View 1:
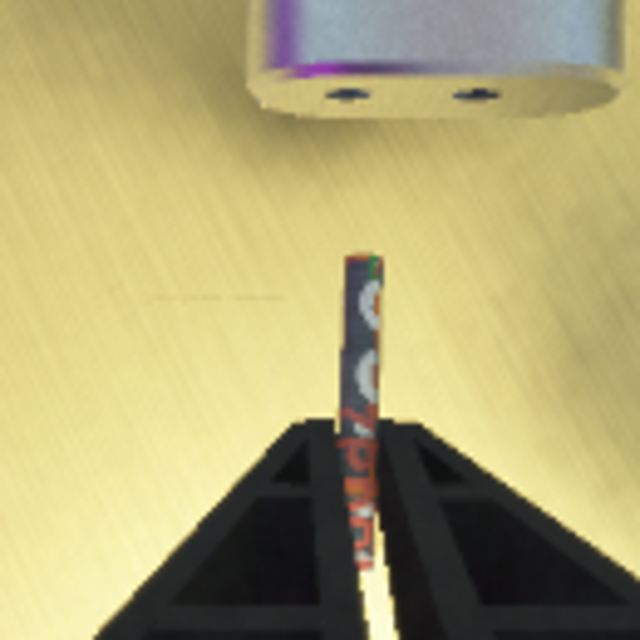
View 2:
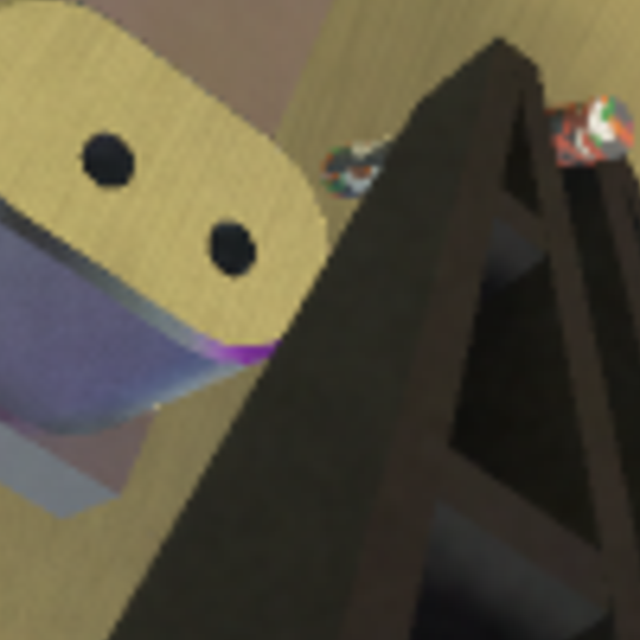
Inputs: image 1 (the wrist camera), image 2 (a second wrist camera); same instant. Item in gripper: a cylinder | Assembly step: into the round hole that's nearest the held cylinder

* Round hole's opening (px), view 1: [348, 94]
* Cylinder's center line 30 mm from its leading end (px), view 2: [569, 134]
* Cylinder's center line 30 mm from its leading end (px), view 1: [354, 526]
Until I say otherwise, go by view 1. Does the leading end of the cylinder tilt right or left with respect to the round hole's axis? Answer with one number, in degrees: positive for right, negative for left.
2.3
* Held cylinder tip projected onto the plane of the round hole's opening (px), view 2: [218, 239]
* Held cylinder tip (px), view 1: [364, 260]
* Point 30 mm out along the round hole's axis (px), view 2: [430, 143]
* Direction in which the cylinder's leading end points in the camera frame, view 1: [0.06, -0.92, 0.38]
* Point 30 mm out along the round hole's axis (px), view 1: [349, 348]
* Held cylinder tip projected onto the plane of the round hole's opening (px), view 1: [362, 94]
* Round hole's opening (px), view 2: [231, 248]
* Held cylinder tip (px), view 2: [342, 172]
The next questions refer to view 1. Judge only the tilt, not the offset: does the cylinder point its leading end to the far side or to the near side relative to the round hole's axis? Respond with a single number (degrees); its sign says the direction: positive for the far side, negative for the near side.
14.4
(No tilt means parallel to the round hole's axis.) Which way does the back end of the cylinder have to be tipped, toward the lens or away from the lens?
Away from the lens
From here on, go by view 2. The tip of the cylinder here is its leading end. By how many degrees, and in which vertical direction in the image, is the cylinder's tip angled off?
10.5° up
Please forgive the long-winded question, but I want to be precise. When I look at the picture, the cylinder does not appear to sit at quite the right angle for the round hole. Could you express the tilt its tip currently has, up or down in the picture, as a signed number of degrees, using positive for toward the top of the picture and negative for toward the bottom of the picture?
+10.5°
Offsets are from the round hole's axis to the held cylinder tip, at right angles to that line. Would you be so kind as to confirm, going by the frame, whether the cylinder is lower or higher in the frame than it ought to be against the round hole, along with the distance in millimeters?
Higher, 1.4 mm
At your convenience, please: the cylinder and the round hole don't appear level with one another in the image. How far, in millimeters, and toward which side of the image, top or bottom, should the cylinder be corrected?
Toward the bottom, 1.4 mm
